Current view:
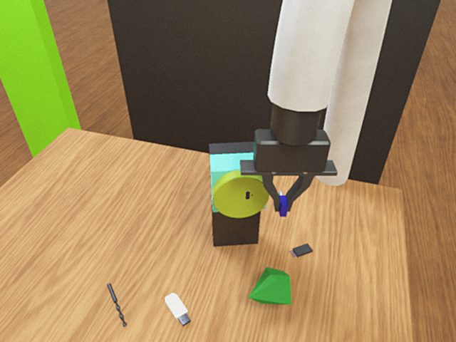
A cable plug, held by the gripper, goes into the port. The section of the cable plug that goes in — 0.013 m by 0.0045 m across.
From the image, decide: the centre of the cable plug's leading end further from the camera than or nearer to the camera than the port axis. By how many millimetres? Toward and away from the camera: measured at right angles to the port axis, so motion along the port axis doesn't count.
11 mm further

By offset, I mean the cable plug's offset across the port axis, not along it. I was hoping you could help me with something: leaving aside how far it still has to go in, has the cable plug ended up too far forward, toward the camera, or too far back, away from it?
back

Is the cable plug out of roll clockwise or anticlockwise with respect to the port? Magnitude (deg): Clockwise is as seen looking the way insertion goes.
Hard to tell from this view: somewhere between 20° clockwise and 11° anticlockwise. I'd look again from closer, or from another side.

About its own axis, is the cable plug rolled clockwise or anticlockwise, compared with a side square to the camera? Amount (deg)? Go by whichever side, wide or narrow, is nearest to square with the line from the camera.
Can't tell exactly from this view: probably between 33° clockwise and 3° clockwise. I'd look again from closer, or from another side.

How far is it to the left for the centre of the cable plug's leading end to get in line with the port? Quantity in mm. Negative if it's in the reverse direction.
+38

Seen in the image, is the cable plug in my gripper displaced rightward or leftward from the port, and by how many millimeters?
Rightward, 38 mm

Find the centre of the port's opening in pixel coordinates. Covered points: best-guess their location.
(247, 195)

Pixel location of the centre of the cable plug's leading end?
(280, 194)

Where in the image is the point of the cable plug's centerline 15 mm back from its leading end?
(282, 203)

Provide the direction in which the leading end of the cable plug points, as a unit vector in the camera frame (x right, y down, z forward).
[-0.03, -0.60, 0.80]

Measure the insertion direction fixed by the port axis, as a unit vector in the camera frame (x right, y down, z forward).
[-0.09, -0.64, 0.77]

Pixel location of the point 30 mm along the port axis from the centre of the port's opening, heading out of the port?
(251, 213)

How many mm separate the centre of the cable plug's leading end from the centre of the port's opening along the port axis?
0 mm

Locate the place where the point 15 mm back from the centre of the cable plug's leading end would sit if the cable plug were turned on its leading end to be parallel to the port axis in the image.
(282, 203)

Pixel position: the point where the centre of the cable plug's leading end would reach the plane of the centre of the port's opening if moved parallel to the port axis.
(280, 194)

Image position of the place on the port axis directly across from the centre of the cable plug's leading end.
(247, 195)
